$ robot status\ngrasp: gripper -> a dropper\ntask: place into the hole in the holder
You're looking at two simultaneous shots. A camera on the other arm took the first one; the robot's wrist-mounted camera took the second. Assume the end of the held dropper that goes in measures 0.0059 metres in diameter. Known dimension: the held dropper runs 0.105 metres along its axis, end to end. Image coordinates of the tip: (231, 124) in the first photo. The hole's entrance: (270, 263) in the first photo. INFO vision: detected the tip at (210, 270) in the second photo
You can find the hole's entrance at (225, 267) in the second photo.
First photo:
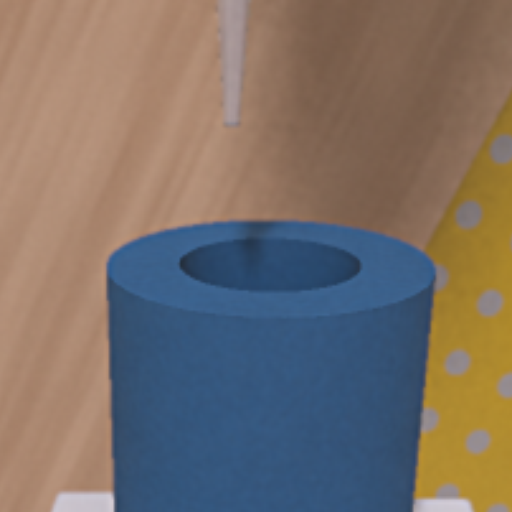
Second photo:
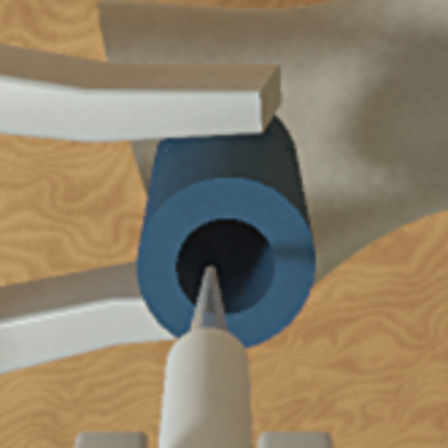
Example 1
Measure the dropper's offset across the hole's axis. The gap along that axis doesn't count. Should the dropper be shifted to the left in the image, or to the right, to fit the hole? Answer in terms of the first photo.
It should be shifted to the right.

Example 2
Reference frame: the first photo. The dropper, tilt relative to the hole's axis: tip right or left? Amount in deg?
0°

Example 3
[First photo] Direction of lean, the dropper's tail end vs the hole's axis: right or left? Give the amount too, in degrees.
0°

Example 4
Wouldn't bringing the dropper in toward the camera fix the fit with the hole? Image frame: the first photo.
No

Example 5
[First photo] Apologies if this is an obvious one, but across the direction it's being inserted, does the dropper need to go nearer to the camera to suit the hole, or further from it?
further
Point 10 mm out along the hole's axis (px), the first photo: (274, 126)
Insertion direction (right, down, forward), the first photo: [0.01, 0.86, 0.51]
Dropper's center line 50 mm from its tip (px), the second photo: (206, 424)
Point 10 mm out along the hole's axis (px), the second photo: (225, 290)
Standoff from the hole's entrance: 10 mm
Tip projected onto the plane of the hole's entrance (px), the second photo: (211, 247)
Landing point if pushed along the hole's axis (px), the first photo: (229, 269)

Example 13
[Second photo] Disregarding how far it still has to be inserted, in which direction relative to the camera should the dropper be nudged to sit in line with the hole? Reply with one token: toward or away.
away

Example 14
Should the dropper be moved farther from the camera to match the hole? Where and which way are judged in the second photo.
Yes
